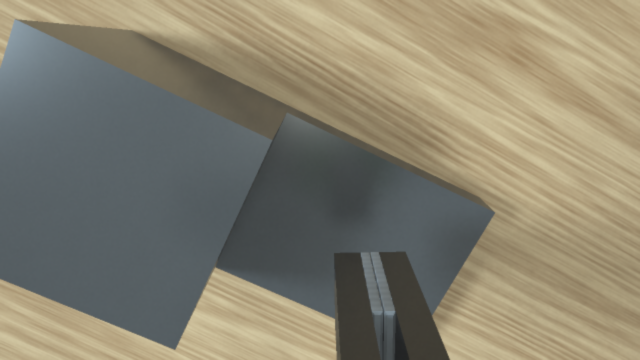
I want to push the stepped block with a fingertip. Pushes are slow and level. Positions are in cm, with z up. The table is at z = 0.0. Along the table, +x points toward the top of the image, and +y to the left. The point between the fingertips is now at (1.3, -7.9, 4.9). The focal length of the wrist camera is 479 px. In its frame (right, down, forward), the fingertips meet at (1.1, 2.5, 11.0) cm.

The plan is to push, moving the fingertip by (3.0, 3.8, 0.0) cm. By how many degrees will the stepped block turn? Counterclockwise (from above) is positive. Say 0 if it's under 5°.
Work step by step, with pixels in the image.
The push goes from (369, 288) to (193, 160).
In the image, it goes mostly left.
The center of mass is at (210, 186). Projected to the push's height, it's at (184, 218).
The push's line passes above the center of mass.
Pushing left, above the center of mass, turns it counterclockwise.
Answer: 21

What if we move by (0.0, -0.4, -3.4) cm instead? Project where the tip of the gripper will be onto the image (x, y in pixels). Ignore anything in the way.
(370, 234)

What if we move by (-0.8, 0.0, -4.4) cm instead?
(355, 244)

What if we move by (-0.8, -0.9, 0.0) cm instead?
(406, 319)
